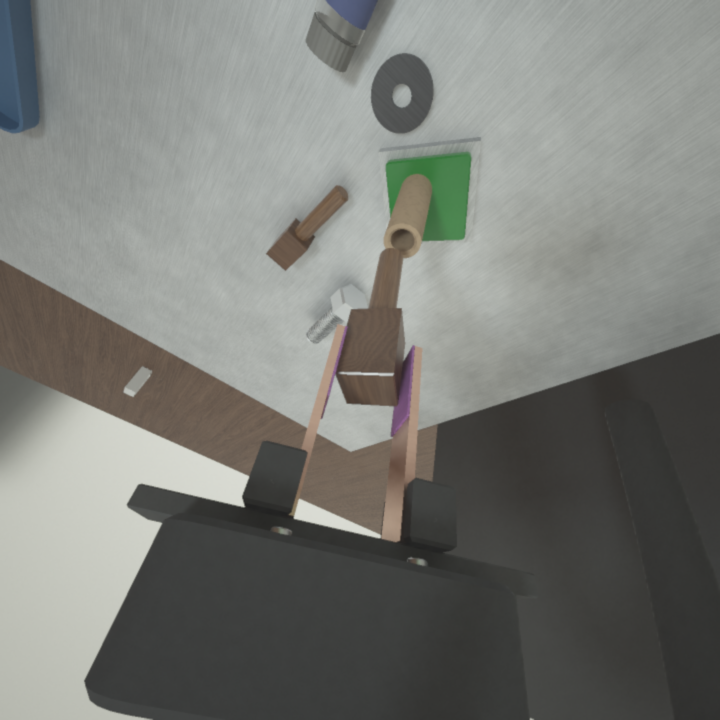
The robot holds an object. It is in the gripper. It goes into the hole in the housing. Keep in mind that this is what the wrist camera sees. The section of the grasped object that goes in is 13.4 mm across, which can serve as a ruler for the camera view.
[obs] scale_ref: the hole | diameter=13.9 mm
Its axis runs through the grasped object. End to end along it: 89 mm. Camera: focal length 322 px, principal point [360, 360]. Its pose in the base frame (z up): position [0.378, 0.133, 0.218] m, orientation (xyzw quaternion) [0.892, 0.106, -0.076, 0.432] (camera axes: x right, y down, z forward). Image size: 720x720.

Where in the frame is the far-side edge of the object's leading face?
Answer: [389, 264]
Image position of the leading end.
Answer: [391, 257]
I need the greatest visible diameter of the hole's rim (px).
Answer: 24
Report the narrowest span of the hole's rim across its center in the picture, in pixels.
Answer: 22
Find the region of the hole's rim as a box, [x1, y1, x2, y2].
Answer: [390, 230, 414, 252]
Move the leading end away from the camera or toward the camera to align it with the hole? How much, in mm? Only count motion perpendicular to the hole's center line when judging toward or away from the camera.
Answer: 3.7 mm toward
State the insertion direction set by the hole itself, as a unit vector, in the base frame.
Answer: [0.00, 0.00, -1.00]
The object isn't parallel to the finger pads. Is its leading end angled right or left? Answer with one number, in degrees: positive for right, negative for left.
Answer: 0
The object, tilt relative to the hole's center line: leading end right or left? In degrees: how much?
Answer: 4° left
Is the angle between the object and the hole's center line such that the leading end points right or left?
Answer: left
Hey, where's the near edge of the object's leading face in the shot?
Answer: [393, 249]
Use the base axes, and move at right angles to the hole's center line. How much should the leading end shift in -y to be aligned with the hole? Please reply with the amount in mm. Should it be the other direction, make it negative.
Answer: -3.6
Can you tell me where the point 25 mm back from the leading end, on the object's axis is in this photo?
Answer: [386, 285]
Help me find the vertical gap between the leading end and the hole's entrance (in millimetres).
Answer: 11.7
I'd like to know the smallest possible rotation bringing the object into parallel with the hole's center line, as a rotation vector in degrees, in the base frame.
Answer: [-1, -4, 0]
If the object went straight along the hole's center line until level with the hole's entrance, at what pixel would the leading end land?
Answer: [394, 245]
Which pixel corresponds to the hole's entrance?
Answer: [402, 241]
